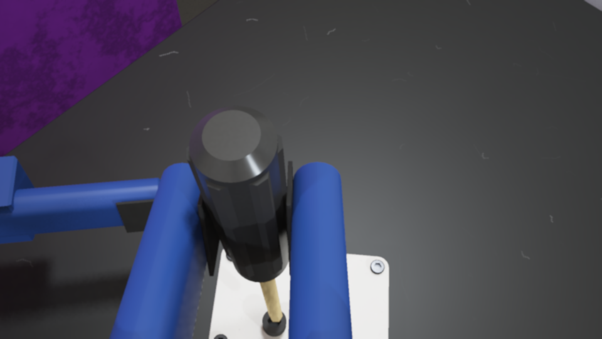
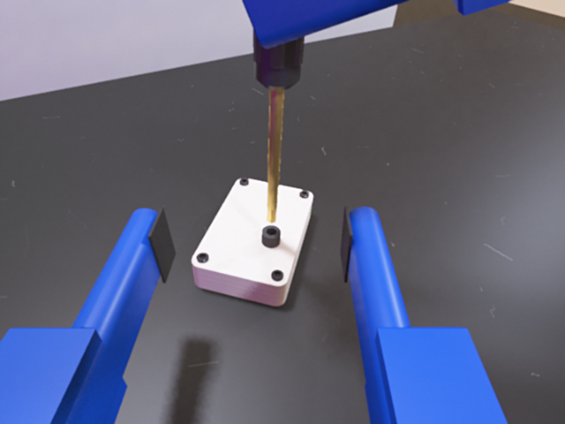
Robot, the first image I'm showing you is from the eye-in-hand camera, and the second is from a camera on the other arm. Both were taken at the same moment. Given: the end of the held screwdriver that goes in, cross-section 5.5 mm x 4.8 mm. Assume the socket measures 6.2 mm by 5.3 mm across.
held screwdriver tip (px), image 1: [276, 316]
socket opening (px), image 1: [274, 320]
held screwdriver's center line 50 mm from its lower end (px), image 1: [267, 281]
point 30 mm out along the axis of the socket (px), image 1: [273, 303]
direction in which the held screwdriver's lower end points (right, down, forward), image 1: [0.02, 0.46, 0.89]
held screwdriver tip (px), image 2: [271, 220]
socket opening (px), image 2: [271, 231]
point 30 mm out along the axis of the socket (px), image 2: [274, 187]
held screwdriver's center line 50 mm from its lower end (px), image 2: [274, 139]
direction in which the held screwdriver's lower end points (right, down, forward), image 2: [-0.06, 0.71, 0.70]
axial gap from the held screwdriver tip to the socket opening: 7 mm
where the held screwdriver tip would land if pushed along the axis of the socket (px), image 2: [271, 230]
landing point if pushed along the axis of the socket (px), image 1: [276, 320]
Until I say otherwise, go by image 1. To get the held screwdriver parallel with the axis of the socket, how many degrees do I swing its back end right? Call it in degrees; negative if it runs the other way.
2.9
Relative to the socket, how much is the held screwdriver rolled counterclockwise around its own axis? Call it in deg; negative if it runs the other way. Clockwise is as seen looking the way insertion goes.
4.4
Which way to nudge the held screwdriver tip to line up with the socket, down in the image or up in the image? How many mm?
0 mm
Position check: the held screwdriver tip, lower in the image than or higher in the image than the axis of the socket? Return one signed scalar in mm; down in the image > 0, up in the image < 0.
0
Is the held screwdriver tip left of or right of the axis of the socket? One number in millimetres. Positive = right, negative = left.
1
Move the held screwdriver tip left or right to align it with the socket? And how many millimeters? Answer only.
left, 1 mm
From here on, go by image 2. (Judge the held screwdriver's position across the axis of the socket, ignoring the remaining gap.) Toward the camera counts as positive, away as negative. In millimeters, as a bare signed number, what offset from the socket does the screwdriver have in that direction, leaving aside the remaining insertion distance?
-1
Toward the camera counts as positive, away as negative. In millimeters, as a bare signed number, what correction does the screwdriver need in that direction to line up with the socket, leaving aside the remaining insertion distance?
1
